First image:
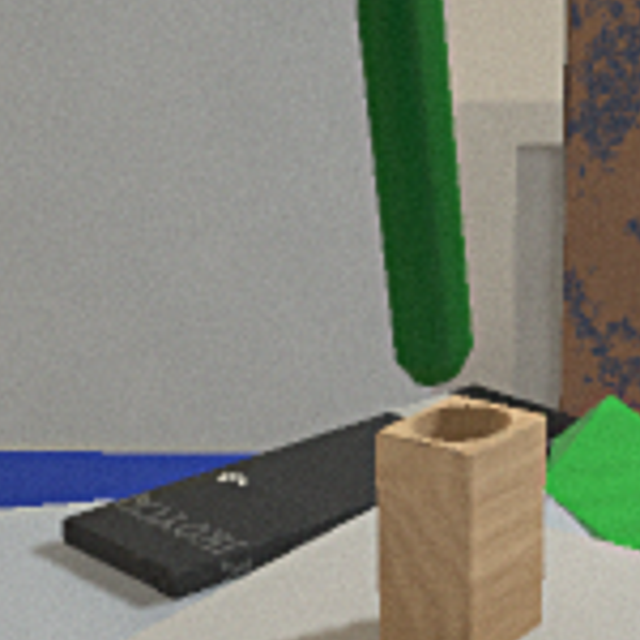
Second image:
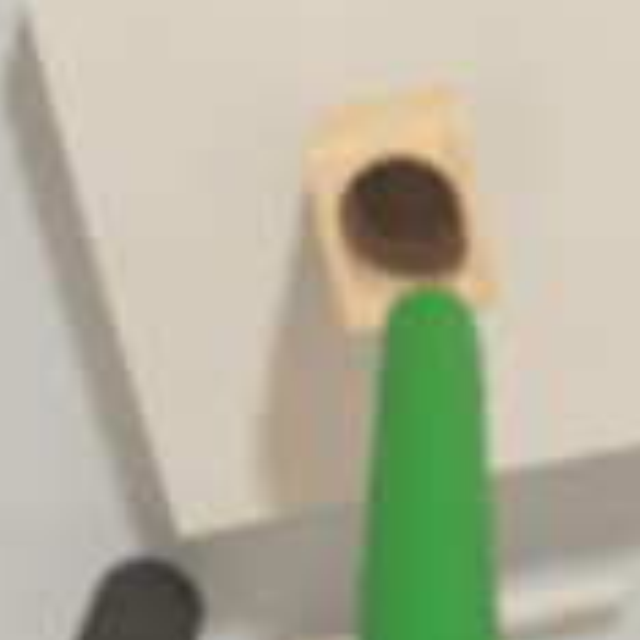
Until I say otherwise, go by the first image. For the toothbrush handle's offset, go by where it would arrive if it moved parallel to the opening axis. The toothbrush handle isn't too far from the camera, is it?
No, it isn't.
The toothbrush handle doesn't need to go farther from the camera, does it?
Yes, it does.
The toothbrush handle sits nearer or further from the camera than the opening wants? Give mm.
Nearer, 8 mm.
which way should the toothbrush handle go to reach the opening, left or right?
right
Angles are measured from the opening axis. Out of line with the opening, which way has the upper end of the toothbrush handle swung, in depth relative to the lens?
Toward the lens
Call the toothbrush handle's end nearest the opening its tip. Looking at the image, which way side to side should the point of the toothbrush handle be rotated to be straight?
Left
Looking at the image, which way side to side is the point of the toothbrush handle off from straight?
Right
